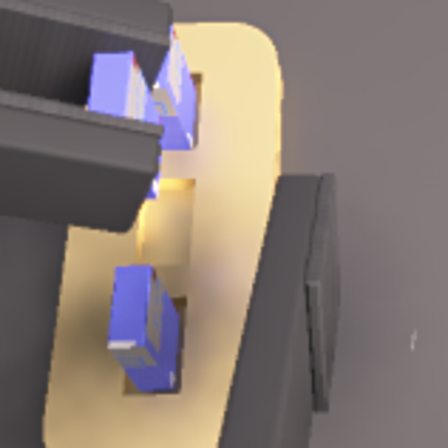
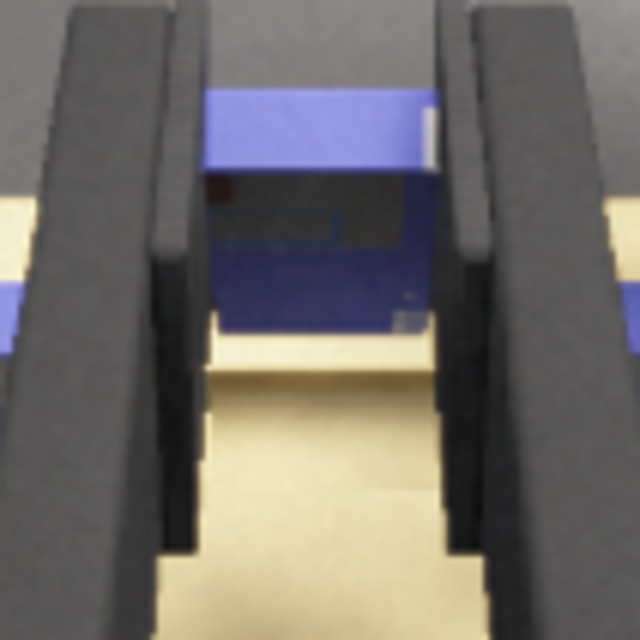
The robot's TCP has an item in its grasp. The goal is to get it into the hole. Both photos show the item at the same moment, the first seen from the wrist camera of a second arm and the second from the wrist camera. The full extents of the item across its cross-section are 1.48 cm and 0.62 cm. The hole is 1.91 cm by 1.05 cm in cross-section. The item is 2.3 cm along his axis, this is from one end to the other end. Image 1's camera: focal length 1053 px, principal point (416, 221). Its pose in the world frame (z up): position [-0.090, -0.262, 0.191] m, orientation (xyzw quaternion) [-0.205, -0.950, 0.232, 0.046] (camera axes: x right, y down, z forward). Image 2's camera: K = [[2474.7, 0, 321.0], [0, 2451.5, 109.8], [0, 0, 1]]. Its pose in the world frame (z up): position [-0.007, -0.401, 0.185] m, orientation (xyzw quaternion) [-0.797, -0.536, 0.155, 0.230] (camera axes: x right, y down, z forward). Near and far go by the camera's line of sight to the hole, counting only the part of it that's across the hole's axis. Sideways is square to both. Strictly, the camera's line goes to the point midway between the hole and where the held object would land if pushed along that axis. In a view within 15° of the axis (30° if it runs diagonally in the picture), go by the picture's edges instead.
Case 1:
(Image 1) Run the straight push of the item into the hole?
Yes. It's lined up and straight, so guide it straight in.
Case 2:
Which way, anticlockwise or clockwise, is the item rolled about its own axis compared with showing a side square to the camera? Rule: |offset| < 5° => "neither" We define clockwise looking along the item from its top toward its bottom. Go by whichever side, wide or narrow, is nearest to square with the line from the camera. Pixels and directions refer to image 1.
Clockwise
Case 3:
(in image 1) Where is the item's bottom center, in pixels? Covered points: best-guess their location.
(143, 164)
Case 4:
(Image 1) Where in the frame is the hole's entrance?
(165, 221)
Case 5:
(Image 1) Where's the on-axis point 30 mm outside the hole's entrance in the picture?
(127, 140)
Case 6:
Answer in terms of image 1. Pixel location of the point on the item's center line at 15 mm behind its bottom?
(122, 118)
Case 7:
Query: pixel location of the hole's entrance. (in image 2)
(330, 429)
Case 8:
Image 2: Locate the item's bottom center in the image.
(321, 299)
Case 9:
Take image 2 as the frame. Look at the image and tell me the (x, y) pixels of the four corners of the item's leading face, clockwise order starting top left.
(218, 261), (424, 261), (426, 338), (216, 338)
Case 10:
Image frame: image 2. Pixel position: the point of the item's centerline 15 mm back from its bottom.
(321, 194)
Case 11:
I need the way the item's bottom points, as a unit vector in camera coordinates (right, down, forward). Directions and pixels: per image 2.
[0.00, 0.53, 0.85]
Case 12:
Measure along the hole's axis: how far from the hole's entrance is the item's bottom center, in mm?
21 mm
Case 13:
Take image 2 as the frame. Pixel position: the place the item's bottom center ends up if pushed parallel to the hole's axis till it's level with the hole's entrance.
(321, 422)
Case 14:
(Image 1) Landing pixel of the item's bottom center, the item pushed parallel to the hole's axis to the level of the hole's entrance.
(168, 218)
